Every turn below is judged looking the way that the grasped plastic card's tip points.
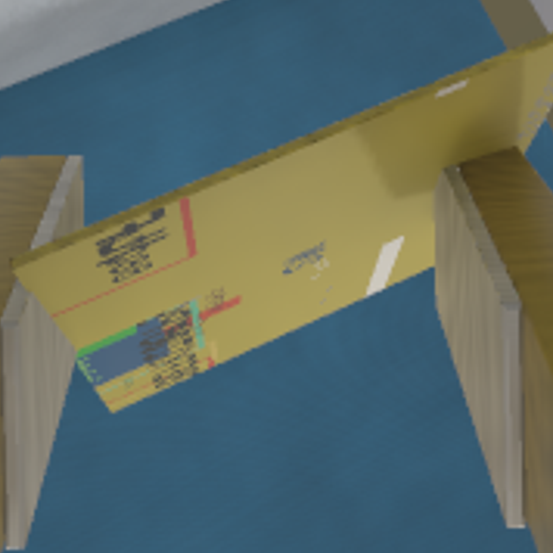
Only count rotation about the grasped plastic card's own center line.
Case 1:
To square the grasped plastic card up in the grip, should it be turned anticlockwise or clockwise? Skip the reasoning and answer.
clockwise
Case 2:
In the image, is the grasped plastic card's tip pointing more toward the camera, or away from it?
away
